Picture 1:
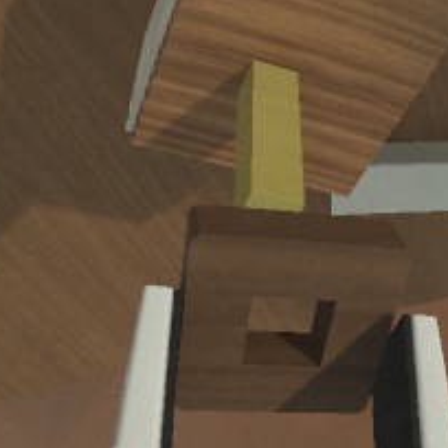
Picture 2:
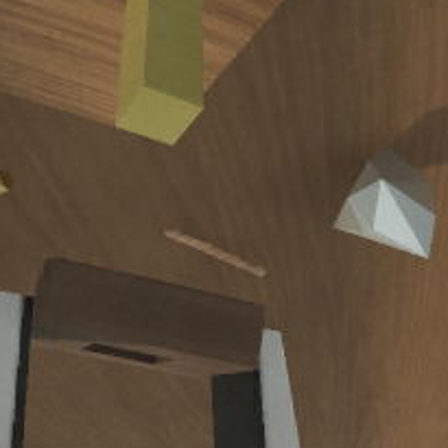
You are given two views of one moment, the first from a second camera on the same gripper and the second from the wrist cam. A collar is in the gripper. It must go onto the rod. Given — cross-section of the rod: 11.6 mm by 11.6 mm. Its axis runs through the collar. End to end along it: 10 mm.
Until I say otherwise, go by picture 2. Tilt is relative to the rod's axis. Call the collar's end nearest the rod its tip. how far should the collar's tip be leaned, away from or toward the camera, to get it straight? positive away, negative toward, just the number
+18.2°
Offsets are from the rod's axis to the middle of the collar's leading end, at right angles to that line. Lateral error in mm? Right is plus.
-2.5 mm
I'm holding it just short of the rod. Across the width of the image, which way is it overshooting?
To the left.
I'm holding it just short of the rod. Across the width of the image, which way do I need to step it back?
To the right.
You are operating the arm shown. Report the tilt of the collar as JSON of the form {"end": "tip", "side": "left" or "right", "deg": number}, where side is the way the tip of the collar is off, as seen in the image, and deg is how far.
{"end": "tip", "side": "right", "deg": 8.2}
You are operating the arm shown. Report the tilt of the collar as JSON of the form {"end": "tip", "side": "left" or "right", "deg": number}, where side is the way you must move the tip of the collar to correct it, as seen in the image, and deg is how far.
{"end": "tip", "side": "left", "deg": 8.2}
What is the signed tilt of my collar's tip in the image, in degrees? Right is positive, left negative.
8.2°
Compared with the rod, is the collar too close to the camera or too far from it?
Too far
